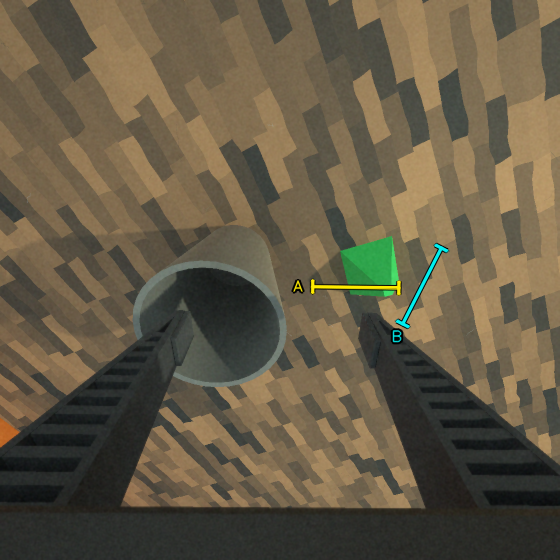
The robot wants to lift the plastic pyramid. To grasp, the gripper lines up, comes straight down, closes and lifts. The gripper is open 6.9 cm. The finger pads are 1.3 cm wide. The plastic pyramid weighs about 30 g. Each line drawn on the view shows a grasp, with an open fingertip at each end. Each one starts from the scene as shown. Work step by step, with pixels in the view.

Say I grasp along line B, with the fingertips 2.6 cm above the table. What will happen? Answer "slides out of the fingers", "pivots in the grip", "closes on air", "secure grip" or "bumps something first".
Open fingertips: (402, 323) and (441, 248)
Way in: clear.
Between the pads: nothing. They close 1.3 cm to the side of it.
Answer: closes on air

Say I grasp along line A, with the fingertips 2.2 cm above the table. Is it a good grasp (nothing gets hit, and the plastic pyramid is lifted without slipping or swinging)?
Open fingertips: (312, 286) and (398, 287)
Way in: a finger hits the cup at (285, 341).
Answer: No
